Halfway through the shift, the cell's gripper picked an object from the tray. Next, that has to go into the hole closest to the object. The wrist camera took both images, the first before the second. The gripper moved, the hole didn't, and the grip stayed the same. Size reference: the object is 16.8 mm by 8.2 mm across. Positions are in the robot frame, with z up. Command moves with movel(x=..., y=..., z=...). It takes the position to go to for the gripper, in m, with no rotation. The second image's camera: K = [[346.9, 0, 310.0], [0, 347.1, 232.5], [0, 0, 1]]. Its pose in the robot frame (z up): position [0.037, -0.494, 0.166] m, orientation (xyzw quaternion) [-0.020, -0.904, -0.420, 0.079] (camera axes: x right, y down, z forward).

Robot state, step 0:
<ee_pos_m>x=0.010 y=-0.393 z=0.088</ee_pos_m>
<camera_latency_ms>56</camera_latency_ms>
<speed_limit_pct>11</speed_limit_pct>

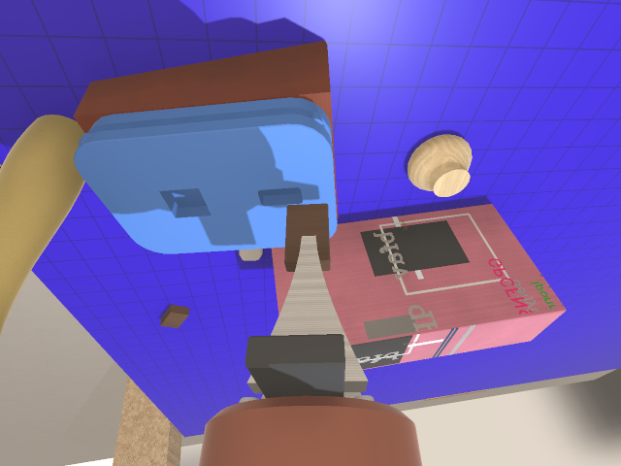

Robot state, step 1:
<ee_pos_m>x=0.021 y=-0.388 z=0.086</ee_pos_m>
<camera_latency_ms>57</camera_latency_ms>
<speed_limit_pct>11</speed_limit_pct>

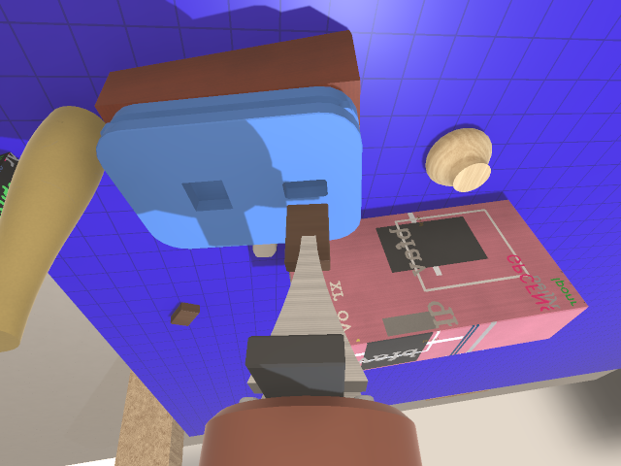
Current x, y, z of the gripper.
x=0.021 y=-0.388 z=0.086

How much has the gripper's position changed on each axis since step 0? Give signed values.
x=0.011 y=0.005 z=-0.002

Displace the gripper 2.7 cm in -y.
movel(x=0.021, y=-0.415, z=0.086)
